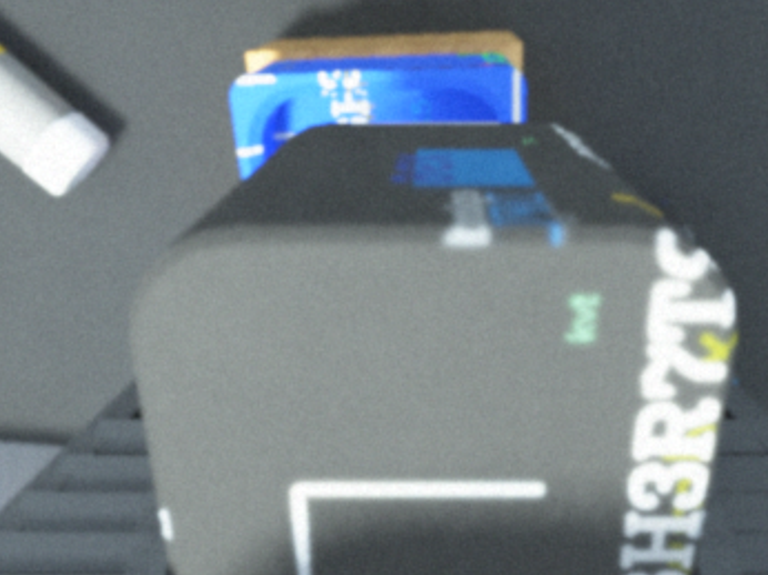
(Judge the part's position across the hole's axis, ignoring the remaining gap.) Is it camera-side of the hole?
Yes.

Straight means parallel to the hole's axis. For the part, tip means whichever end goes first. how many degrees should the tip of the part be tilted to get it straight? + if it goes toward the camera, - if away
+3°

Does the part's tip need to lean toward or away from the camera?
It needs to lean toward the camera.

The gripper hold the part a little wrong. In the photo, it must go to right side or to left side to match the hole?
Left side

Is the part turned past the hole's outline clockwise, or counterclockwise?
clockwise
